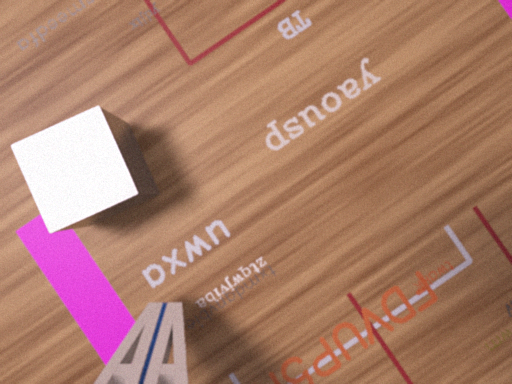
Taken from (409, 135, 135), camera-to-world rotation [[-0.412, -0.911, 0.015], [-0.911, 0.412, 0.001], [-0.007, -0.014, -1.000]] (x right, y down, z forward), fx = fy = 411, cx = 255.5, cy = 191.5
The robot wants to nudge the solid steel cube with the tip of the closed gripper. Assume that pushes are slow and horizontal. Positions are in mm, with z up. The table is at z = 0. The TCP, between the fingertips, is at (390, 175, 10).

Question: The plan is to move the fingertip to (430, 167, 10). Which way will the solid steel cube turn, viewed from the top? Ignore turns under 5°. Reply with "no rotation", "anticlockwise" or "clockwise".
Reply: anticlockwise

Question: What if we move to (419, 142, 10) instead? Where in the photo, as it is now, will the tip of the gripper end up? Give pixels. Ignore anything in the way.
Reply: (226, 177)

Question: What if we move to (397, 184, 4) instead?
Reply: (134, 295)
